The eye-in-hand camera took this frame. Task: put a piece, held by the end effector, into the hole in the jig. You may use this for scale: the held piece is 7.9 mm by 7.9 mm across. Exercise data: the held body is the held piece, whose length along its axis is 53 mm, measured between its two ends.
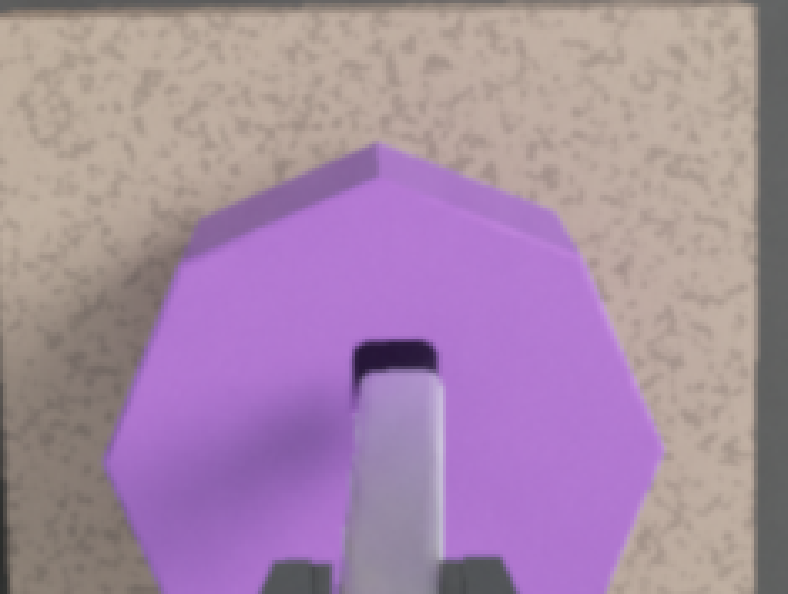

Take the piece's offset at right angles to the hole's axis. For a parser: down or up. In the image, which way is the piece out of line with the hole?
down
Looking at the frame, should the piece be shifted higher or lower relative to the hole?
Higher
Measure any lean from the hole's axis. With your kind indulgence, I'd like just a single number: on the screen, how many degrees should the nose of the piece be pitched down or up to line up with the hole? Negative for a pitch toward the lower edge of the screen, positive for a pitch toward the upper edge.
-6°
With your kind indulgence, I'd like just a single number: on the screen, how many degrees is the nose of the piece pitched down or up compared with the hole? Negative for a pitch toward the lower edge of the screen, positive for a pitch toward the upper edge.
+6°
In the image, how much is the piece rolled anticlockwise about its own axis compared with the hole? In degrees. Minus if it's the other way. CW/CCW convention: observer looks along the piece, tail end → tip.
0
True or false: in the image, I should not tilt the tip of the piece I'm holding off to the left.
False
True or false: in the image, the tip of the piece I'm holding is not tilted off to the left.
True
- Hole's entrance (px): (394, 382)
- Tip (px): (401, 408)
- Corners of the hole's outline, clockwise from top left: (350, 340), (437, 339), (438, 424), (351, 426)
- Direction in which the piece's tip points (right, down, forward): [0.02, -0.19, 0.98]
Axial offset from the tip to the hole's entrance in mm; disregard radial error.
Unclear when looking along the axis: roughly 2 to 23 mm. A side view would settle it.
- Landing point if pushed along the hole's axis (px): (400, 389)
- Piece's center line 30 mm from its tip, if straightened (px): (409, 505)
